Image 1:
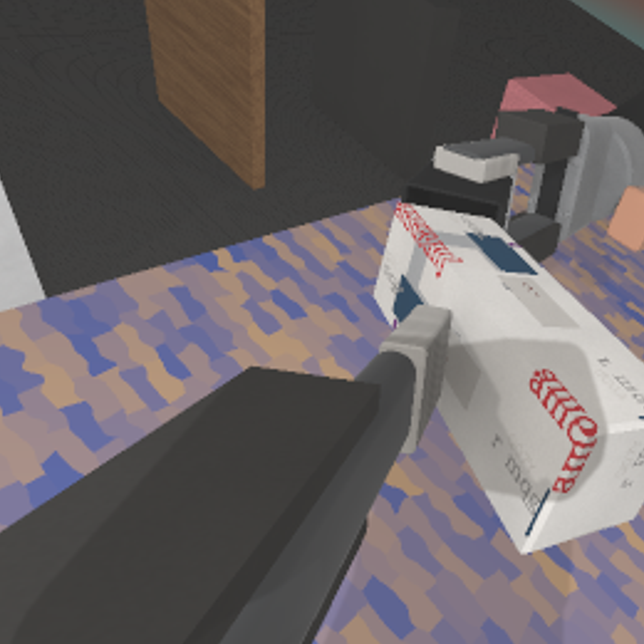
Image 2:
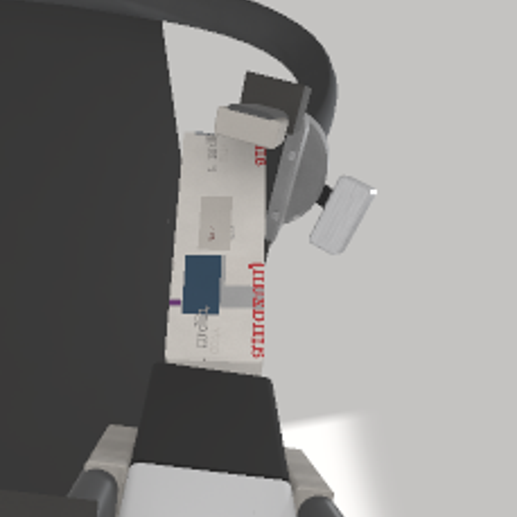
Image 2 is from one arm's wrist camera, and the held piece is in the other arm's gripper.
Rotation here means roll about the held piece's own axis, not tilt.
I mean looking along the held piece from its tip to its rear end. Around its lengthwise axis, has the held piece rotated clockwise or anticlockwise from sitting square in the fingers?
Anticlockwise
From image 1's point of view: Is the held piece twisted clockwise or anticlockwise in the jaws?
Clockwise
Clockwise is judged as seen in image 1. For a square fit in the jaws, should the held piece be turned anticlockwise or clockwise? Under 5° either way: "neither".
Anticlockwise
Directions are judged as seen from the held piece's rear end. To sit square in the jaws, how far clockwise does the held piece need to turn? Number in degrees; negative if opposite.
-13
